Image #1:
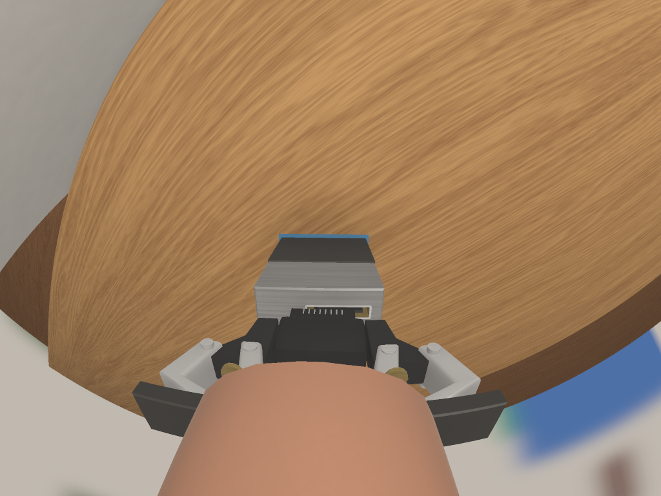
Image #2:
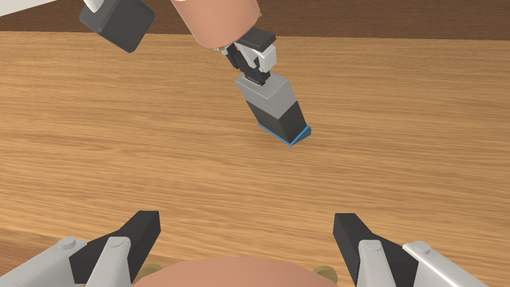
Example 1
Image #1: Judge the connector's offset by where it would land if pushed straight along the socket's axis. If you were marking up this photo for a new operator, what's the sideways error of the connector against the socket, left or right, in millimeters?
Left, 6.6 mm
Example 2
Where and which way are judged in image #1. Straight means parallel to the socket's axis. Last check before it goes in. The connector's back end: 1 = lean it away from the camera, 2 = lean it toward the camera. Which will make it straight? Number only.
2
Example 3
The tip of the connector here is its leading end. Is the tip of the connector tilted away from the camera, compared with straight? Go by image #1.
No
